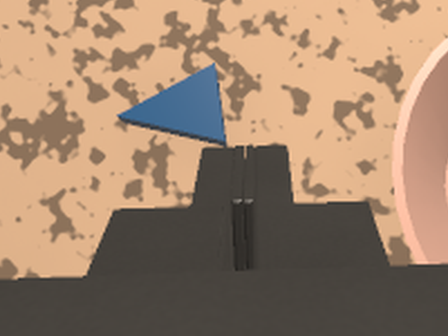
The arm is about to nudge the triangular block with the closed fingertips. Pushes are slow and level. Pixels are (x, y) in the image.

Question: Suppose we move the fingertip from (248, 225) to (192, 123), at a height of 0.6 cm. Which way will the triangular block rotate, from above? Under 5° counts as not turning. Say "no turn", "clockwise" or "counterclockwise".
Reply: counterclockwise
